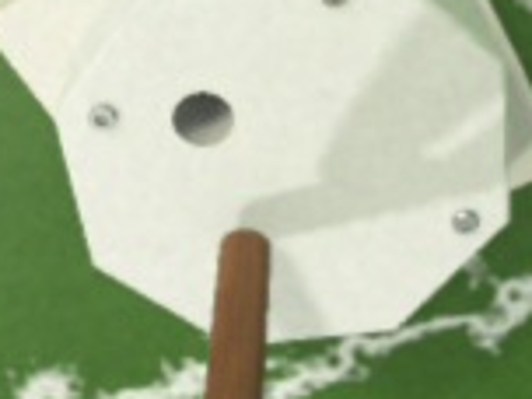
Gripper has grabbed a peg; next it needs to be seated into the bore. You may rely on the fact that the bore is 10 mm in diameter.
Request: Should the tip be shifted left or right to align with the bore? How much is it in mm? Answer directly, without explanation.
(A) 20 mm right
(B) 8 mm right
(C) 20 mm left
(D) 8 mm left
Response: D
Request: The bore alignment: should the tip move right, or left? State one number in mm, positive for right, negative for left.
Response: -8
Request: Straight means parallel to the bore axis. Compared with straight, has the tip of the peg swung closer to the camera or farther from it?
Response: closer
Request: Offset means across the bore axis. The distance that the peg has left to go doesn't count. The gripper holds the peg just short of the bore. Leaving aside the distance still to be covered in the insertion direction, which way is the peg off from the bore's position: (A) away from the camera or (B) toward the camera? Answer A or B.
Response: A
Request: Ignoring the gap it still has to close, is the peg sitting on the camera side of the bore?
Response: No
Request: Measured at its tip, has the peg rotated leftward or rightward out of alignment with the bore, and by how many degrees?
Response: Rightward, 2°
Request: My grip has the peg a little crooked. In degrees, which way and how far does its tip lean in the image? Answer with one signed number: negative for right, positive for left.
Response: -2°
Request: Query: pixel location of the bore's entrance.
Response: (203, 119)
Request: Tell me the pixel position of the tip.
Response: (245, 245)
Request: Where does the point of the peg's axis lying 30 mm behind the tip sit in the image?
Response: (234, 380)
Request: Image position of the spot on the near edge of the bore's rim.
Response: (204, 91)
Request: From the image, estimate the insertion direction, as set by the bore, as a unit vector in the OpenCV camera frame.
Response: [0.02, -0.69, 0.72]
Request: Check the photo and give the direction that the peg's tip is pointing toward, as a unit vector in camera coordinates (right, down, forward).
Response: [0.06, -0.79, 0.62]
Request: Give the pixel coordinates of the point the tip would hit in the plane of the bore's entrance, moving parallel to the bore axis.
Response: (245, 228)
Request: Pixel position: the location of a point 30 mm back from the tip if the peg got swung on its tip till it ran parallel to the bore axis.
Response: (243, 358)
